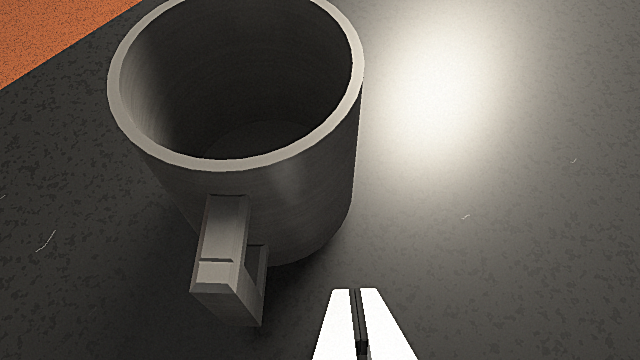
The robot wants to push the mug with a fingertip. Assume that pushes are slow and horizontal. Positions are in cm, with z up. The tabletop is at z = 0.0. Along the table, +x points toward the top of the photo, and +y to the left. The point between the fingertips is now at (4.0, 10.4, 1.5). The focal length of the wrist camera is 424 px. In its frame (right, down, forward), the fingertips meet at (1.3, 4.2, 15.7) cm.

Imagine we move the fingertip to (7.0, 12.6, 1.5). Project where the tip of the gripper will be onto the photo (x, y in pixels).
(295, 221)

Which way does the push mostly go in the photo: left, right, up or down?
up

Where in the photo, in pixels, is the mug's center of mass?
(257, 159)

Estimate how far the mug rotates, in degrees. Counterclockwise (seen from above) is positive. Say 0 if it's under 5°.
0
